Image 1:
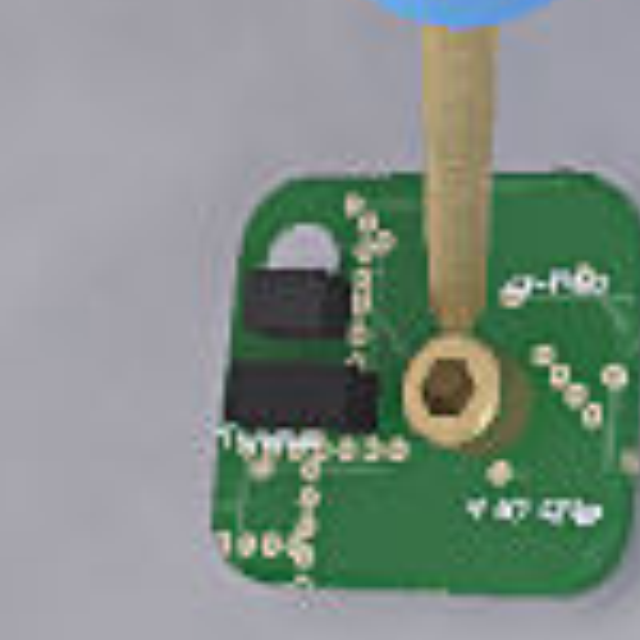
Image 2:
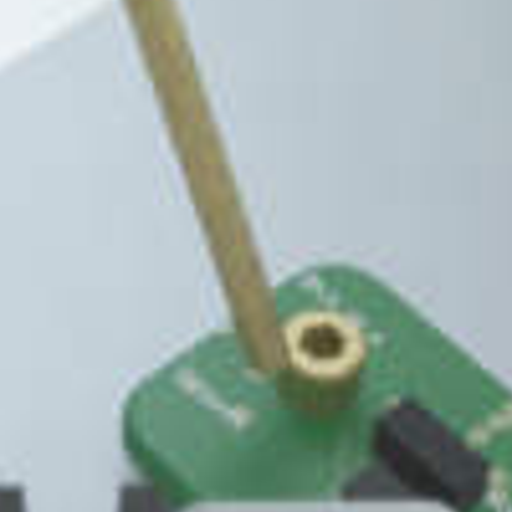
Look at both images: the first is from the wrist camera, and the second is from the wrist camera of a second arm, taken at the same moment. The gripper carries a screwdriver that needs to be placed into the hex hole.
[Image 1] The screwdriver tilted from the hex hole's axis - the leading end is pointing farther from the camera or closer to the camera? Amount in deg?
24.2° farther
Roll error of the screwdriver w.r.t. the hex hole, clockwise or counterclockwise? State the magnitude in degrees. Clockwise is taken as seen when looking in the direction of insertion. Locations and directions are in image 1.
Unclear from this view: probably between 21.0° clockwise and 9.0° counterclockwise. I'd look again from closer, or from another side.
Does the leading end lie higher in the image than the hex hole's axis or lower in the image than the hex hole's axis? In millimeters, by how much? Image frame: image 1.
5 mm higher
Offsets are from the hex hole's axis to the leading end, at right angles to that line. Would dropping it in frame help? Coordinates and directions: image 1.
Yes
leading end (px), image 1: [456, 307]
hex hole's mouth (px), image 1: [447, 388]
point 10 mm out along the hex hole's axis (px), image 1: [375, 359]
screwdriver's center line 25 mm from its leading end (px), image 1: [458, 215]
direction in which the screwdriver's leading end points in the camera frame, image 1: [0.00, 0.40, 0.92]
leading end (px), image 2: [272, 364]
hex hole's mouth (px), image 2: [322, 342]
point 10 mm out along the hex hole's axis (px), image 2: [332, 262]
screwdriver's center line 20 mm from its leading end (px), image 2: [199, 150]
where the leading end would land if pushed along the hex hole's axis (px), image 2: [271, 370]
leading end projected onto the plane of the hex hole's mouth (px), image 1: [462, 309]
